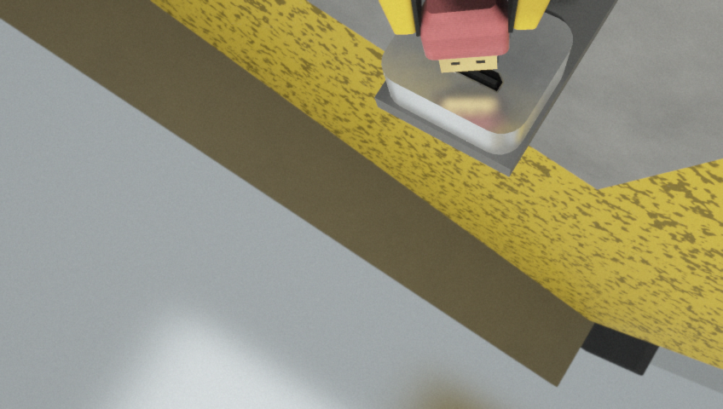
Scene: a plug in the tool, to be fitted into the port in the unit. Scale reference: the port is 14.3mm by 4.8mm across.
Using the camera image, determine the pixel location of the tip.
[469, 63]
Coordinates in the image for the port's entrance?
[477, 72]
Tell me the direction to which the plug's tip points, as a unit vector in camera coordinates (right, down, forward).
[0.24, 0.29, 0.93]
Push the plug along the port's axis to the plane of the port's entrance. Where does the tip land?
[469, 79]
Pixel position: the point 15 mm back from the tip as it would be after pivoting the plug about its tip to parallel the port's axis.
[468, 32]
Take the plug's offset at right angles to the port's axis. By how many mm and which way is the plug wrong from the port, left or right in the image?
2.3 mm left
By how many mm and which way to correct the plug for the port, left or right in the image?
2.3 mm right
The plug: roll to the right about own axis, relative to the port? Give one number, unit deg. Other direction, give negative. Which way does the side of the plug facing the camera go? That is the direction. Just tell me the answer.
30
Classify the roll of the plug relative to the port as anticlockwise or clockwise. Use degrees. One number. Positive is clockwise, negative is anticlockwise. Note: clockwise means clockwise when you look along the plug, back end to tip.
-30
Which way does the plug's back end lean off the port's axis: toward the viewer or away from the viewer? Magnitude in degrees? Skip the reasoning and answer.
3 degrees away
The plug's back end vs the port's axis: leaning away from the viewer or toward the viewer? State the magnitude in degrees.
3 degrees away
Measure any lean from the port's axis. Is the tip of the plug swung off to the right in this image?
Yes.
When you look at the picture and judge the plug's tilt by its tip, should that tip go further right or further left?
The tip should go further left.
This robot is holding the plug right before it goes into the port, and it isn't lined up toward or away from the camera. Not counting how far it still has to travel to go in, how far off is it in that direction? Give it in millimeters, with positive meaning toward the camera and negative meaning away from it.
+1.8 mm
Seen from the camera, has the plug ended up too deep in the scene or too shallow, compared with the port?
Too shallow
